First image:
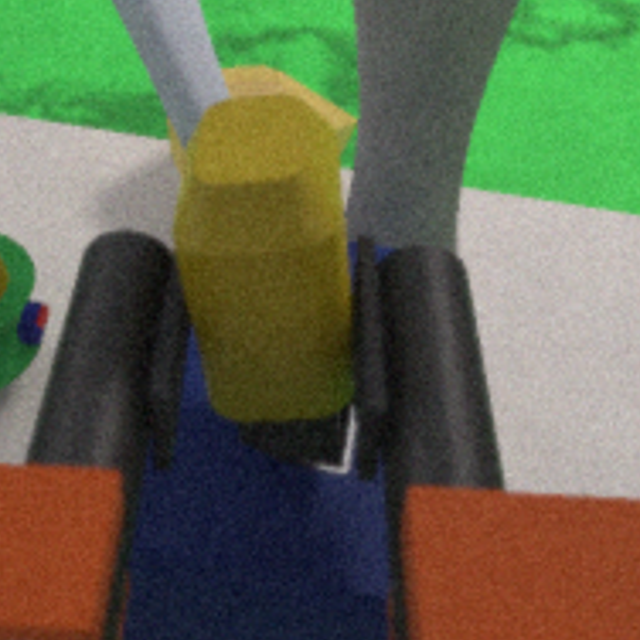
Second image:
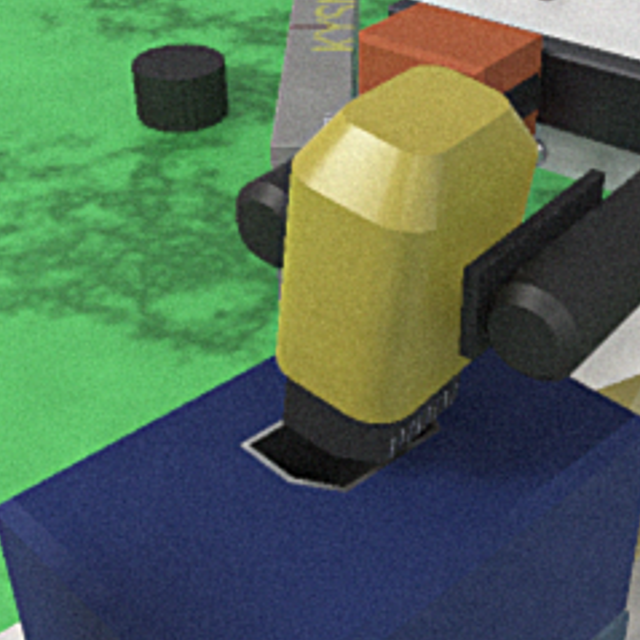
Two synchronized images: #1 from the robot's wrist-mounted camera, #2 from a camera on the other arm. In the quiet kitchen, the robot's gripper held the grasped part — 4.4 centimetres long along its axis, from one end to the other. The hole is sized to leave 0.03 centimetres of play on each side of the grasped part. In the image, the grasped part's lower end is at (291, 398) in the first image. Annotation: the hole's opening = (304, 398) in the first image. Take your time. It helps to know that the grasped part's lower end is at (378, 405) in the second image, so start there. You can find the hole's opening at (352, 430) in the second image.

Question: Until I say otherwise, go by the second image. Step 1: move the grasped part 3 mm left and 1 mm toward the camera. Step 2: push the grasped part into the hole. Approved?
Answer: Not yet. Tilt the grasped part's tail end 7° left and 5° away from the camera, pivoting on its lower end. Turn it 9° clockwise, as seen from its tail end. Then make that move, and push it straight in.
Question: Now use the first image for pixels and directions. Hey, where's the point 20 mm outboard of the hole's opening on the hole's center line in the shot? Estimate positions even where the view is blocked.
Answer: (312, 297)
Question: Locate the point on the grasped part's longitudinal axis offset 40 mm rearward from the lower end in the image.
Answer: (256, 166)
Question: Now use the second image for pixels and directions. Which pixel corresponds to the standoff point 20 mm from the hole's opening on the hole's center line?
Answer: (349, 303)
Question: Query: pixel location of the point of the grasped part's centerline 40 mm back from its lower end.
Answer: (422, 141)
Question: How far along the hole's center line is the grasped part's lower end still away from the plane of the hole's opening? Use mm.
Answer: 3 mm
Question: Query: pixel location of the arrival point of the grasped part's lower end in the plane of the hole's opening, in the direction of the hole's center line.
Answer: (378, 424)
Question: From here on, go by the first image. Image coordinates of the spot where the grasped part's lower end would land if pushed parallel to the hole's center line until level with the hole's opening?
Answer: (290, 413)
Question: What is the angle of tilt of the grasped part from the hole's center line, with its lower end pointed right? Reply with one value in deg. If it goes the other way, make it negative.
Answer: 9
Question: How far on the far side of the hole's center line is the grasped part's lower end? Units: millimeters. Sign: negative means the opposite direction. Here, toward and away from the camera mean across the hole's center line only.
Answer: -3
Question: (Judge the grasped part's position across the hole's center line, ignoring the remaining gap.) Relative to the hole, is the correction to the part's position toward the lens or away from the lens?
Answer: Away from the lens
